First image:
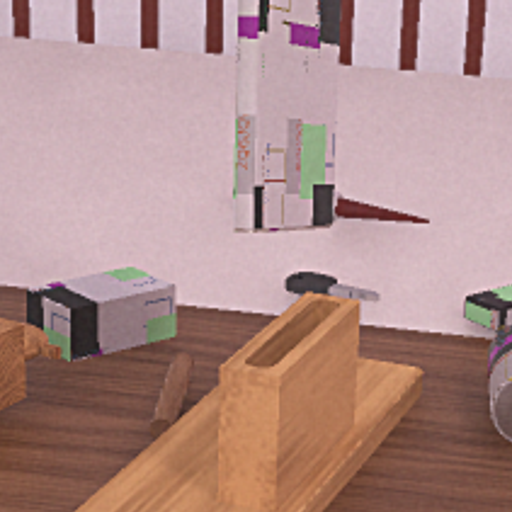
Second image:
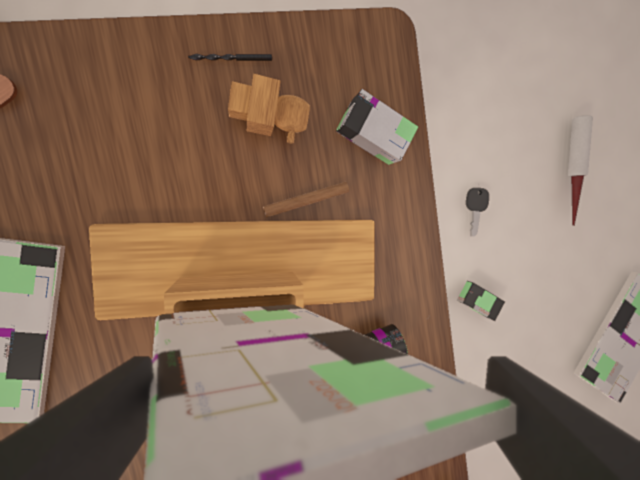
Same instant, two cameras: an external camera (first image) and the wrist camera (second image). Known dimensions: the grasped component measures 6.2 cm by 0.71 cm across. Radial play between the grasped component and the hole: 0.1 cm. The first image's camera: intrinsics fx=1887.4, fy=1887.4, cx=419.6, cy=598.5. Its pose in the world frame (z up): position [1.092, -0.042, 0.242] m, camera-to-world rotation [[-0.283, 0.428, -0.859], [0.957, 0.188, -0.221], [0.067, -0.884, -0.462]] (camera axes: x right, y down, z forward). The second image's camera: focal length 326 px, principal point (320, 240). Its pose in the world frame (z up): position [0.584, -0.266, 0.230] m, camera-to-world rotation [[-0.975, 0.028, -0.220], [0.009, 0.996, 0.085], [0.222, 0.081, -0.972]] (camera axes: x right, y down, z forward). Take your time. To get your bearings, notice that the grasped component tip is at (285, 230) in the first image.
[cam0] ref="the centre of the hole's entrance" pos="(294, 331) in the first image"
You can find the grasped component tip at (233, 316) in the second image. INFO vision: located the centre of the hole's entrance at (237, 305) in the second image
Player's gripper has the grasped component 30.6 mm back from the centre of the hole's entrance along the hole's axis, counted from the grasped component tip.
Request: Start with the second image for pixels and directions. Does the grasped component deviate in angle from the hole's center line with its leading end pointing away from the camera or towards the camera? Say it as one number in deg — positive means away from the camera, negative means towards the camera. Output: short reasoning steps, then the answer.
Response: Leading end at (233, 316)
50 mm back along its center line: (265, 348)
If it were straight, that would be at (226, 368)
The difference has a component of 18.6 px towards the camera
At about 3.22 px/mm, that's 18.6 / 3.22 = 5.8 mm
Its rear end leans asin(5.8 / 50) = 7° that way, so its leading end points away from the camera
Answer: +7

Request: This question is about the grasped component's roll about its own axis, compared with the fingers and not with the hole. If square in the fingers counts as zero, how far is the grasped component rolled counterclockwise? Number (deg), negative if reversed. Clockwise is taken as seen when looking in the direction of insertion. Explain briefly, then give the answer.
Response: Across its leading end, its midline runs from (157, 322) to (295, 311)
Square in the fingers, that would run from (157, 323) to (295, 310)
So it's rolled about 1° clockwise
Answer: -1

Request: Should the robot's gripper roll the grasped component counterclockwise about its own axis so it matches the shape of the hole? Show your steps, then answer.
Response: Across its leading end, its midline runs from (157, 322) to (295, 311)
Matched to the hole, that would run from (157, 326) to (295, 307)
So it's rolled about 3° clockwise
Answer: yes

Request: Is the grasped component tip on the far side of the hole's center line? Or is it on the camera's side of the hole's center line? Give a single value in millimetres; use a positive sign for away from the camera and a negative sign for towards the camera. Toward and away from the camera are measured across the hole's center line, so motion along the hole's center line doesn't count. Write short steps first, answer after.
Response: The second image: leading end at (233, 316), hole at (237, 305)
The first image: leading end at (285, 230), hole at (294, 331)
Let g be the gap along the axis, d the offset away from the second image's camera, and s the offset to the right in the second image
s ≈ -1.4 mm
In the second image it looks 4.9 mm out along the axis: 0.27 g + 0.96 d + 0.01 s = 4.9
In the first image it looks 28.9 mm out along the axis: 0.94 g - 0.15 d + 0.3 s = 28.9
Solving: g = 30.6 mm, d = -3.5 mm
Answer: -3.5

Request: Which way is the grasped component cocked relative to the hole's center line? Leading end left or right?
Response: left

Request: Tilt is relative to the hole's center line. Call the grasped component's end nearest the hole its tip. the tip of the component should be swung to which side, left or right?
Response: right
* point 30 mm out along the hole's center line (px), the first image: (297, 233)
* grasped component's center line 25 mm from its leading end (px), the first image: (287, 141)
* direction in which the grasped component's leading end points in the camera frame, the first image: [-0.05, 0.97, 0.23]
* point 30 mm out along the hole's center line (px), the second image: (235, 323)
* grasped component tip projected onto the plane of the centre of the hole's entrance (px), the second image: (235, 298)
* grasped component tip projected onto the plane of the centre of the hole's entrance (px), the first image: (281, 330)
